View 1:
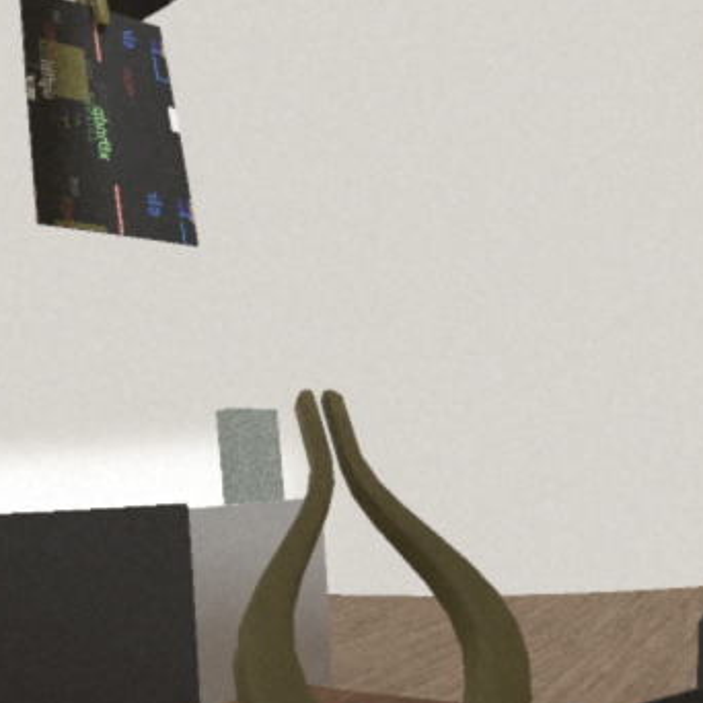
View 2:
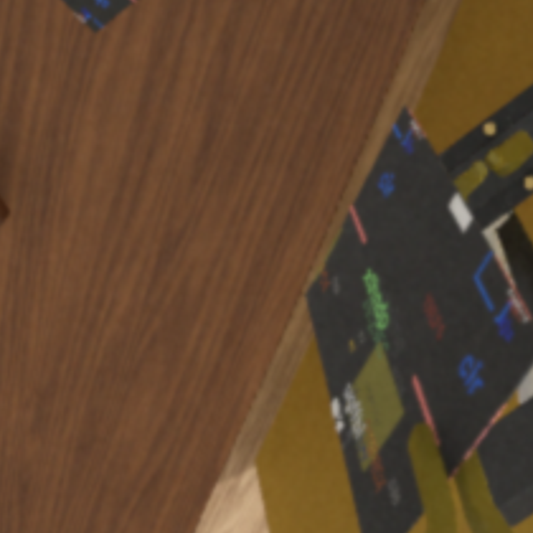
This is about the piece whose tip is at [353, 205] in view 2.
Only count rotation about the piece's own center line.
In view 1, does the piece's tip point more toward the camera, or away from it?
toward

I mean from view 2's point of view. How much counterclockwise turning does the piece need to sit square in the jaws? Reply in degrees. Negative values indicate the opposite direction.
19

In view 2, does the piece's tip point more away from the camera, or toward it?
away
